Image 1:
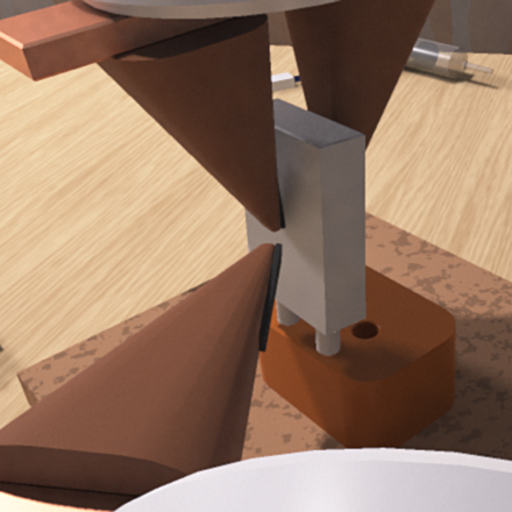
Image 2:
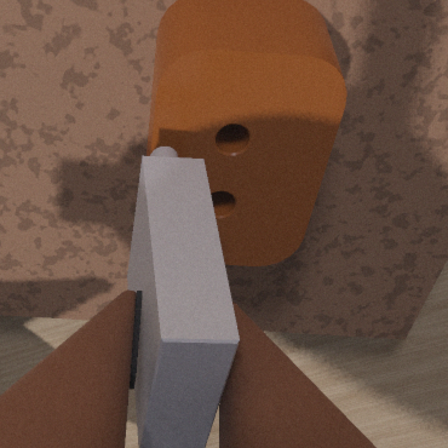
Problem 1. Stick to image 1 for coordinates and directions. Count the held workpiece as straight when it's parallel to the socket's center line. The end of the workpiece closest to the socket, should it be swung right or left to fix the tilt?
It should be swung right.
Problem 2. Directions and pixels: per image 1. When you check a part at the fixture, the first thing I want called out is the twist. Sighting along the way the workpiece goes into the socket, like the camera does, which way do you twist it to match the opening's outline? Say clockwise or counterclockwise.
counterclockwise
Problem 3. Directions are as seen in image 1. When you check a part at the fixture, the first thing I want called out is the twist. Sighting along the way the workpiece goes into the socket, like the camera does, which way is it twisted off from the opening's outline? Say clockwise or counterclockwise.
clockwise
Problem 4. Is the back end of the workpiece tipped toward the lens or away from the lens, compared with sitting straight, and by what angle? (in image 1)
Away from the lens, 2.7°
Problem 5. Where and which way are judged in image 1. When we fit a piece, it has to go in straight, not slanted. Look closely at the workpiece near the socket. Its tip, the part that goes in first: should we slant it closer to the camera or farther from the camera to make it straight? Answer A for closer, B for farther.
B
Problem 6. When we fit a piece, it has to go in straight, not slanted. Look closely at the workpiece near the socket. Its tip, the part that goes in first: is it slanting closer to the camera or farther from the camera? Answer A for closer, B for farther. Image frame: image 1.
A
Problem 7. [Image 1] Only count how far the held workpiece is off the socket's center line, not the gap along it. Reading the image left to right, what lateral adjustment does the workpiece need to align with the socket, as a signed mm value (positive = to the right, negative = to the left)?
+10 mm
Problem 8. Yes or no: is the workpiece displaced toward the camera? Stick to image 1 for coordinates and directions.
Yes
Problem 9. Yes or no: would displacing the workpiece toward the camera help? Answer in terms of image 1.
No
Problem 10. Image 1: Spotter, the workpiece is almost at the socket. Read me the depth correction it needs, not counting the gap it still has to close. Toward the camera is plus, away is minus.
-11 mm
